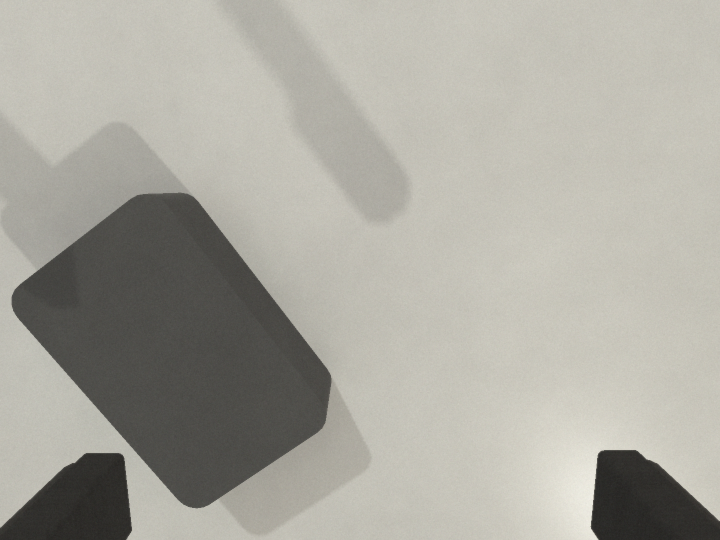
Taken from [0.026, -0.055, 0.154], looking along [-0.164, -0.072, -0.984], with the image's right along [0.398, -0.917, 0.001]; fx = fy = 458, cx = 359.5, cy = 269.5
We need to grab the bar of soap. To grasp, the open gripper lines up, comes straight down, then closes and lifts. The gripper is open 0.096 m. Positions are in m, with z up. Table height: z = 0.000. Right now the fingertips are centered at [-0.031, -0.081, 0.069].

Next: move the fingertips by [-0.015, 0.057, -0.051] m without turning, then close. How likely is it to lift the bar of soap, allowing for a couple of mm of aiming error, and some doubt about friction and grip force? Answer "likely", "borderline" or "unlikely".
likely
